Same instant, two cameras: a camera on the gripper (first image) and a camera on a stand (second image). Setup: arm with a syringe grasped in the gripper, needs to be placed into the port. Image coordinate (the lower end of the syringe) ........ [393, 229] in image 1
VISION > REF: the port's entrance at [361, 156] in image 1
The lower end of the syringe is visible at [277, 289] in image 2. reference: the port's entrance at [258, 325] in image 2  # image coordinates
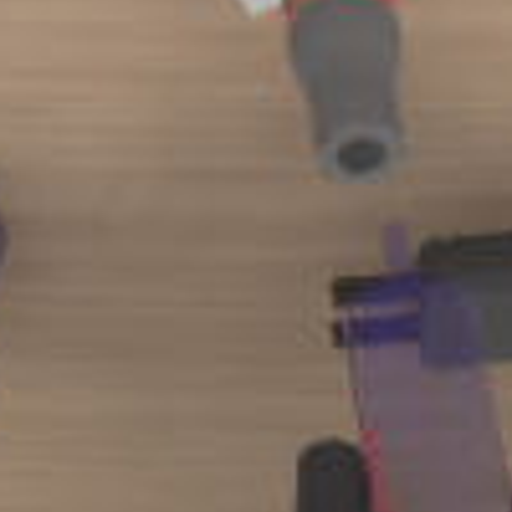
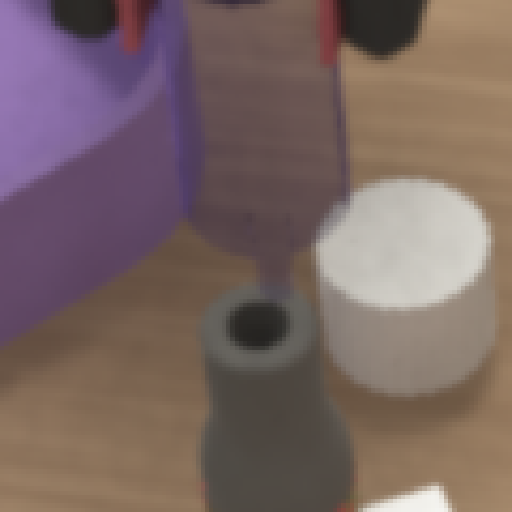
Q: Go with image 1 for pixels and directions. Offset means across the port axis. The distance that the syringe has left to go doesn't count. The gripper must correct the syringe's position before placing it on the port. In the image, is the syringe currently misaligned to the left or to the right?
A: To the right
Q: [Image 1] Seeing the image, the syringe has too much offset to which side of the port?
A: The right
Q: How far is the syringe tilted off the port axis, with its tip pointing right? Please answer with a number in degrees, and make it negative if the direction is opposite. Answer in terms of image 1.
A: -1
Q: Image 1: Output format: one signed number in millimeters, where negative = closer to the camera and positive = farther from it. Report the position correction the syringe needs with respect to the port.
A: -4
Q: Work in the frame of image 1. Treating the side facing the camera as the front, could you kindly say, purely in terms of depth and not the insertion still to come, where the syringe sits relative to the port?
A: Behind it
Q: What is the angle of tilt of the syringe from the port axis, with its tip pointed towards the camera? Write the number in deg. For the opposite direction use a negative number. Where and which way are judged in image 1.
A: 1
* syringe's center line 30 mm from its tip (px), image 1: [432, 453]
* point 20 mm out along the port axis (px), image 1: [380, 291]
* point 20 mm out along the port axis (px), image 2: [237, 170]
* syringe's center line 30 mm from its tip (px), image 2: [250, 47]
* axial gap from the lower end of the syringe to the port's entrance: 9 mm
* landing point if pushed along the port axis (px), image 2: [285, 354]
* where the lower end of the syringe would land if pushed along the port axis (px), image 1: [384, 173]
